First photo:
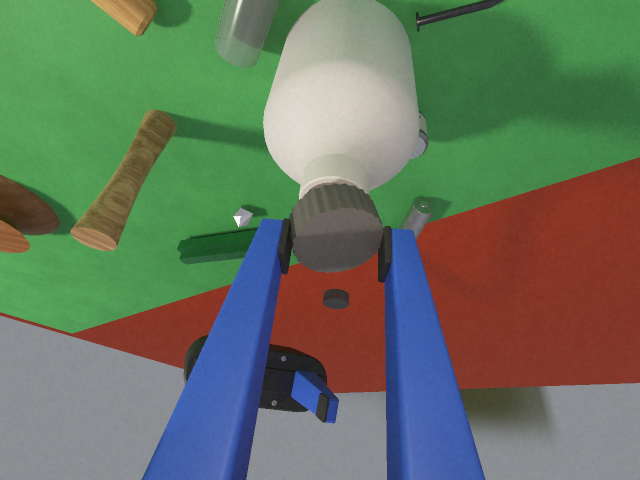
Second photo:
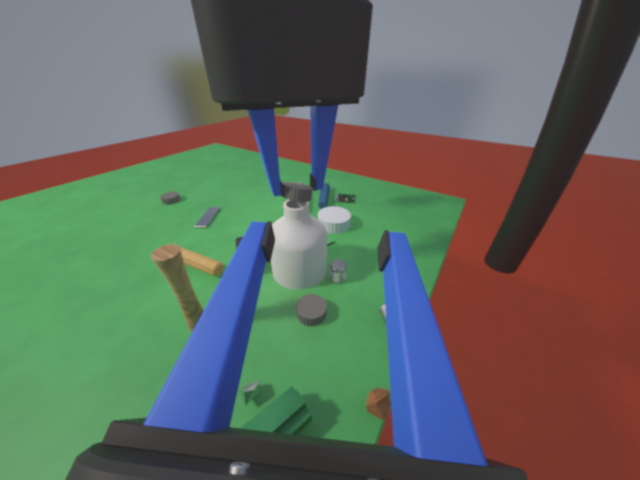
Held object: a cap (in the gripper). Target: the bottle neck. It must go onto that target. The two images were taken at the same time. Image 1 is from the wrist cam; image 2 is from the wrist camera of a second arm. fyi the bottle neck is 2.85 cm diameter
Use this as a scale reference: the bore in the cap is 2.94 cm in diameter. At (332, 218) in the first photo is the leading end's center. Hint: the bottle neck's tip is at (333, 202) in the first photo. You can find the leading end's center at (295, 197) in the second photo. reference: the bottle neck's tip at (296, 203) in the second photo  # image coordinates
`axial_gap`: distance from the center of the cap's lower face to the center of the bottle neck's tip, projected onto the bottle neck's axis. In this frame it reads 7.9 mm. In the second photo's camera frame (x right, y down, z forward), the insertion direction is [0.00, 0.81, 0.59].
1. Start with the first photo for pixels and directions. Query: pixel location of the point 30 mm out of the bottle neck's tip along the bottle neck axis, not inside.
(327, 267)
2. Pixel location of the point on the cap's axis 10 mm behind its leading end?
(337, 237)
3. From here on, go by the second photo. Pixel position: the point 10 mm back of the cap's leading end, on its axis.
(297, 188)
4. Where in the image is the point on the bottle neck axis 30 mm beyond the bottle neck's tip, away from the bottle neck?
(294, 178)
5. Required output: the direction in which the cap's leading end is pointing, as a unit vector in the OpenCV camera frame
[-0.17, 0.91, 0.37]
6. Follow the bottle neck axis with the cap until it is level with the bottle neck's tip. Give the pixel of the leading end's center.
(296, 203)
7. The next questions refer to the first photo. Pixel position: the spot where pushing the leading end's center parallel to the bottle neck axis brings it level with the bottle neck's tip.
(333, 203)
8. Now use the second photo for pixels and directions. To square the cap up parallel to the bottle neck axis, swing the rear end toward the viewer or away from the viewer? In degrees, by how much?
Toward, 13.0°
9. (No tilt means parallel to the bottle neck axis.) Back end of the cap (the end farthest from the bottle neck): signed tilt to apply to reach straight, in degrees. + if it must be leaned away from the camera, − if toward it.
-13.0°
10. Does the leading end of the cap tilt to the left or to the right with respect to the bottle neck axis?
Left
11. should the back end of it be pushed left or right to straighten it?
left
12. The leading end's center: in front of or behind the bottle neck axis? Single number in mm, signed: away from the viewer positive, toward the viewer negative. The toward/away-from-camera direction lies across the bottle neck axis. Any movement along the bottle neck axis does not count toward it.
0
